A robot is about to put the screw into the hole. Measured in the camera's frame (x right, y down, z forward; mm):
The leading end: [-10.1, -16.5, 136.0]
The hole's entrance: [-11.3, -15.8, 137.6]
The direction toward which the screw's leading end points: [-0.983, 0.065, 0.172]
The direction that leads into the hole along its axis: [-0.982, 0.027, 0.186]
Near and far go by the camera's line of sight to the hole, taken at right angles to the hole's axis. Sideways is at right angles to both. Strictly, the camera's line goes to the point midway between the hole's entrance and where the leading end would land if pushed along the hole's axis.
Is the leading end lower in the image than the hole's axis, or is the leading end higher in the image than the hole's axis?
Higher
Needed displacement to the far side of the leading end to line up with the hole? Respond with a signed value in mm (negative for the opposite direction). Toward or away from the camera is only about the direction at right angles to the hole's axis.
1
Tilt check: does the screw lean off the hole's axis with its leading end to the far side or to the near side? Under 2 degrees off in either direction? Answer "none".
none
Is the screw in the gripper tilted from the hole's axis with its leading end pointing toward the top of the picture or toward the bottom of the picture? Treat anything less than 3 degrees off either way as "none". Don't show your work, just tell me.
none
